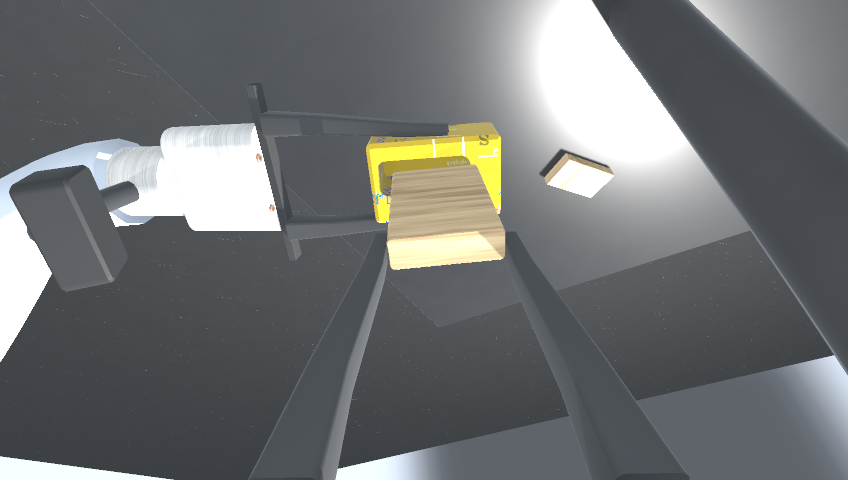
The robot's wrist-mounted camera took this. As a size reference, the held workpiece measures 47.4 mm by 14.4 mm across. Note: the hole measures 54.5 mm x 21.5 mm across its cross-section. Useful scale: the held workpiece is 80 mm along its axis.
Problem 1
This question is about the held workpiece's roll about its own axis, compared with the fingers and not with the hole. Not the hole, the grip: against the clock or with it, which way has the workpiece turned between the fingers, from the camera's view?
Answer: against

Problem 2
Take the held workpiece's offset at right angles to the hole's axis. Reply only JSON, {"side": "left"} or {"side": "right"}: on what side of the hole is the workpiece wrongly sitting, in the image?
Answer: {"side": "right"}

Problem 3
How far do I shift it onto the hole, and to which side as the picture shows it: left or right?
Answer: 6.5 mm to the left

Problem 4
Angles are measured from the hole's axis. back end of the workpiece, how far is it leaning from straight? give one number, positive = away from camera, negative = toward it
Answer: +2°

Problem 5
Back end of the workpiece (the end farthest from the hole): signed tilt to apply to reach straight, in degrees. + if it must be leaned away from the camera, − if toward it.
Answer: -2°

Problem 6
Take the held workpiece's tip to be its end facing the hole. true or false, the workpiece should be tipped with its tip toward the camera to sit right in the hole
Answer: false

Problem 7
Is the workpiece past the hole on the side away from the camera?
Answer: No

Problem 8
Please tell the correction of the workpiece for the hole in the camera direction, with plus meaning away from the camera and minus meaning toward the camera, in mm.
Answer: +1.3 mm

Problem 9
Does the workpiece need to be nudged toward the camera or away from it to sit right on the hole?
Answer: Away from it

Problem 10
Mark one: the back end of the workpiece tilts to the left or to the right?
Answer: right

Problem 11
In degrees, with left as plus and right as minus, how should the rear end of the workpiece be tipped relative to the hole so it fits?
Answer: +2°

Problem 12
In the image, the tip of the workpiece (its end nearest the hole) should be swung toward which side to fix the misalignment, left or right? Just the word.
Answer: right
